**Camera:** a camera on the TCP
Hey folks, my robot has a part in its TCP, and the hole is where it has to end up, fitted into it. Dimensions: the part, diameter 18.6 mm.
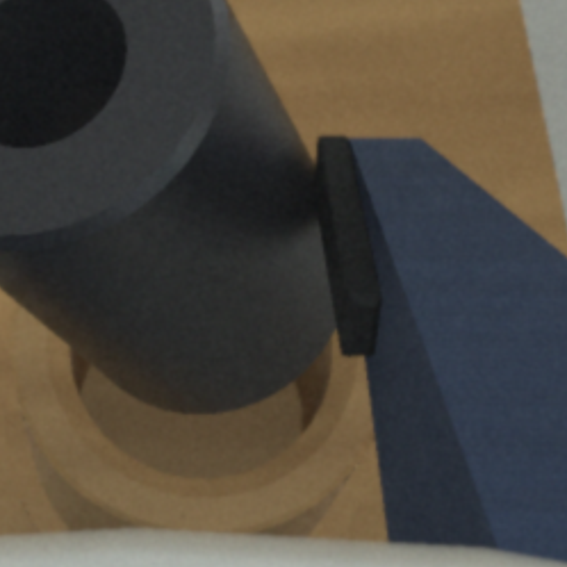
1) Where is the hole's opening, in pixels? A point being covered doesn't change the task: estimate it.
(202, 338)

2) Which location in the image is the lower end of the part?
(208, 271)

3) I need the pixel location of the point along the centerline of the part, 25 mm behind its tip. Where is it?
(67, 98)

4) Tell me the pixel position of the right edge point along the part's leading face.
(350, 279)

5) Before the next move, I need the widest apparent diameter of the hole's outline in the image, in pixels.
267 px

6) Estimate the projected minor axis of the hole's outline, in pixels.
256 px

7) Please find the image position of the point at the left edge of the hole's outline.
(71, 317)

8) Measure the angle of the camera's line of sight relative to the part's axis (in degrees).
26°

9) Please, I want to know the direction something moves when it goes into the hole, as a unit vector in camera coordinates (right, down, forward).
[-0.01, 0.46, 0.89]

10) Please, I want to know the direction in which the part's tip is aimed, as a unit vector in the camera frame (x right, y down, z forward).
[0.32, 0.45, 0.83]

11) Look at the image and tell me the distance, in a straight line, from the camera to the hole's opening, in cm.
10.4 cm

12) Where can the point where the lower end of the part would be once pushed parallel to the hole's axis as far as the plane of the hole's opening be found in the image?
(200, 326)

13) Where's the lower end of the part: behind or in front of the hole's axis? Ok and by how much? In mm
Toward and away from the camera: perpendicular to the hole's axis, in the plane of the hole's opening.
Behind, 1 mm
